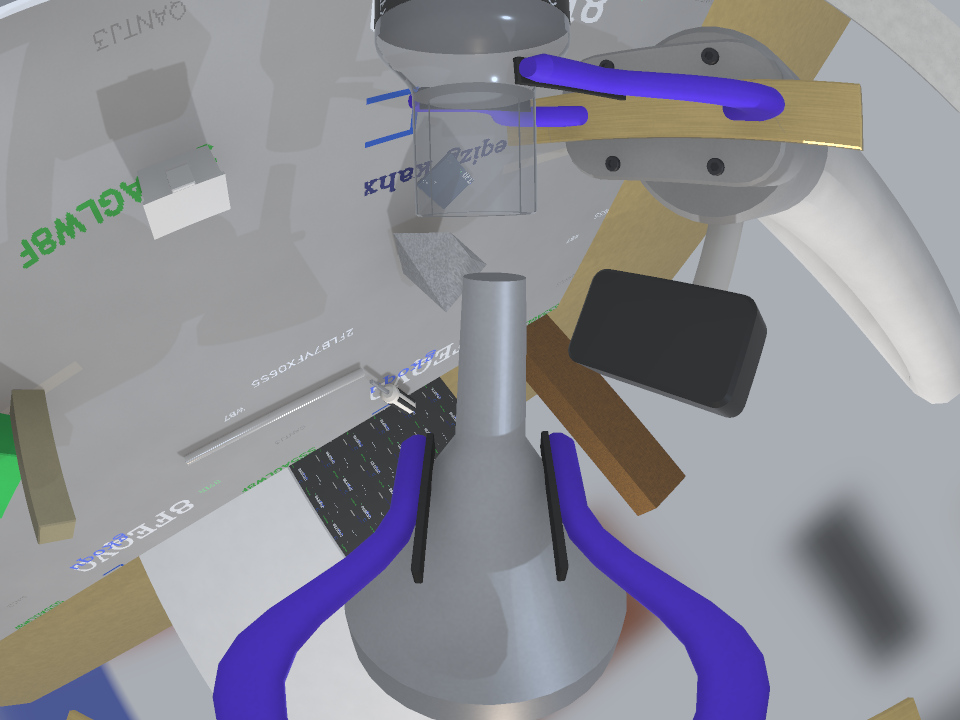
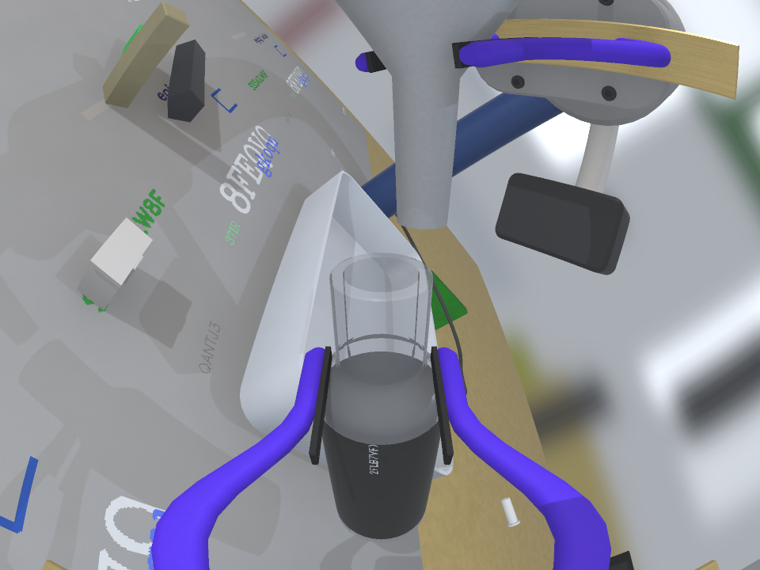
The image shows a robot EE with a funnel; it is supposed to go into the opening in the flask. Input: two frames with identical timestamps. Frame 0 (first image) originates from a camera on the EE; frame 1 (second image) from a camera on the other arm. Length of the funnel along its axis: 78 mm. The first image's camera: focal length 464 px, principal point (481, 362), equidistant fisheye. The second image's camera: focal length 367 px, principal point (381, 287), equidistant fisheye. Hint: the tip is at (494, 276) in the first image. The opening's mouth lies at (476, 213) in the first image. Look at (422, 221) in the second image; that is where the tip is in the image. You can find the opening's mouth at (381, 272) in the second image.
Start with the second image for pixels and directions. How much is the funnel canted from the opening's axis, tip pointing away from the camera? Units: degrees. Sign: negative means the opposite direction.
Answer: -3

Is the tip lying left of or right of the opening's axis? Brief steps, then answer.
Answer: Tip at (422, 221), opening at (381, 272)
Gap along the axis ≈ 10.1 mm
Pushed straight in, it lands at (420, 265)
Its miss has a component of 38.6 px right
Scale that way ≈ 4.68 px/mm
Offset = 38.6 / 4.68 = 8.2 mm
So: right

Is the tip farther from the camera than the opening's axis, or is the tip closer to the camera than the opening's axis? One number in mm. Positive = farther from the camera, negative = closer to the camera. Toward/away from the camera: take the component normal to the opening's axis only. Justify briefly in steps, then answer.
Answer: The second image: tip at (422, 221), opening at (381, 272)
The first image: tip at (494, 276), opening at (476, 213)
Let g be the gap along the axis, d the offset away from the second image's camera, and s the offset to the right in the second image
s ≈ 8.2 mm
In the second image it looks 10.6 mm out along the axis: 0.89 g + 0.45 d - 0.03 s = 10.6
In the first image it looks 2.8 mm across the axis (right is positive): -0.72 d + 0.69 s = 2.8
Solving: g = 10.2 mm, d = 4.0 mm
So: 4.0
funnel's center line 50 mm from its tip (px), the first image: (487, 523)
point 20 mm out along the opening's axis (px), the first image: (478, 320)
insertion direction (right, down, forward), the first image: [-0.02, -0.93, -0.36]
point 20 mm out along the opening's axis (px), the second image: (381, 178)
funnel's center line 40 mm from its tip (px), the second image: (426, 26)
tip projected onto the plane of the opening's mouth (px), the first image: (493, 215)
